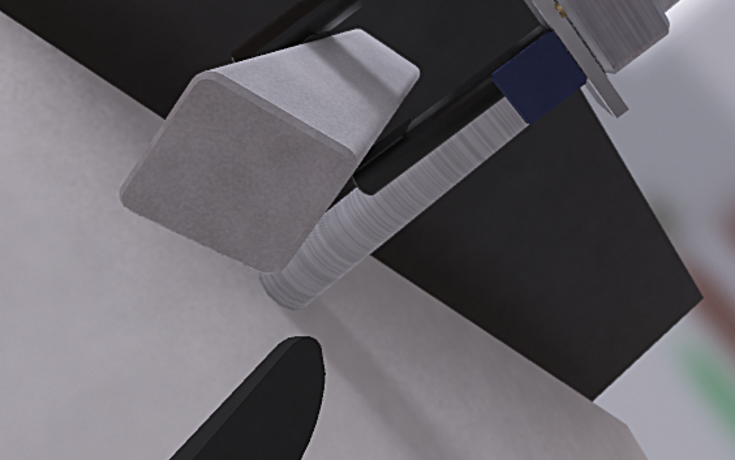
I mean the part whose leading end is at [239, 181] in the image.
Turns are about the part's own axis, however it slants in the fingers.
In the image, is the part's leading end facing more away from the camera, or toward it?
toward
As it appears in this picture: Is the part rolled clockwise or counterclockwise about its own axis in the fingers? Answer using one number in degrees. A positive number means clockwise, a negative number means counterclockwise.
-16.8
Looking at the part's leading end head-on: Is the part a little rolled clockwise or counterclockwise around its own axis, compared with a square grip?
counterclockwise
